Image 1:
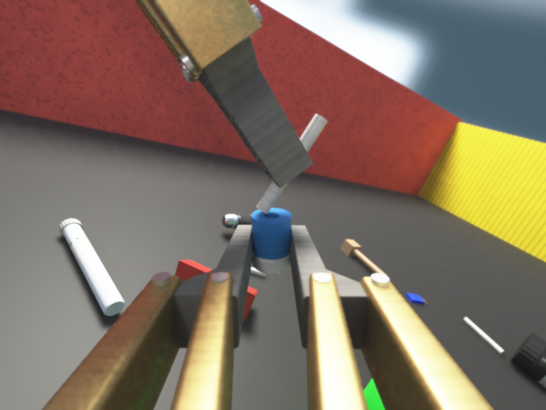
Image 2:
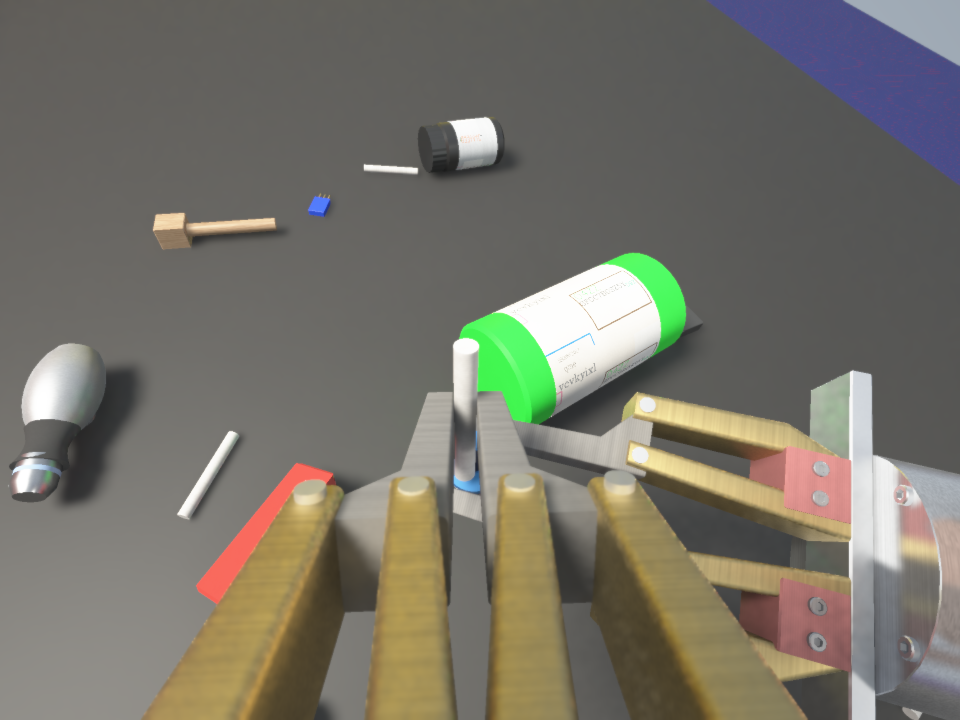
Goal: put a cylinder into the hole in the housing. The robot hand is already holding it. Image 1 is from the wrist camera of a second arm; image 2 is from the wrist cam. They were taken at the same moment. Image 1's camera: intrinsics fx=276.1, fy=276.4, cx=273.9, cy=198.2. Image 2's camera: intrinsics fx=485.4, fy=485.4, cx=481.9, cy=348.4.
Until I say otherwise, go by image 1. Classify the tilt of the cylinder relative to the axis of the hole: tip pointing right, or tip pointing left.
left
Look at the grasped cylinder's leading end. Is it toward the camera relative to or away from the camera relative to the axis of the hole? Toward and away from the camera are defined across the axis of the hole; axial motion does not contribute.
away
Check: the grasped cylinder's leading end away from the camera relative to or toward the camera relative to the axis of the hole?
away
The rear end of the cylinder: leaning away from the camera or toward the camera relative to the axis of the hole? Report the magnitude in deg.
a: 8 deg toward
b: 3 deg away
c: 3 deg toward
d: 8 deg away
d
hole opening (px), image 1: [271, 215]
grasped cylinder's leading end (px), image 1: [261, 209]
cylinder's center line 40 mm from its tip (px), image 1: [315, 126]
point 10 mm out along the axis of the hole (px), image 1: [271, 192]
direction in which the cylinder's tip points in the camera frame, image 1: [-0.54, 0.83, 0.15]
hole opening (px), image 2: [474, 460]
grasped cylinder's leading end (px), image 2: [464, 473]
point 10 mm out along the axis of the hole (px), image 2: [474, 456]
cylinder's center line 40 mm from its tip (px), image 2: [466, 360]
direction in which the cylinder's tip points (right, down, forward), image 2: [-0.03, 0.79, 0.61]
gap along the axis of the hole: 1.7 mm
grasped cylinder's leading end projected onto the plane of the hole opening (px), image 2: [464, 473]
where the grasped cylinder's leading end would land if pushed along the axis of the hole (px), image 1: [261, 213]
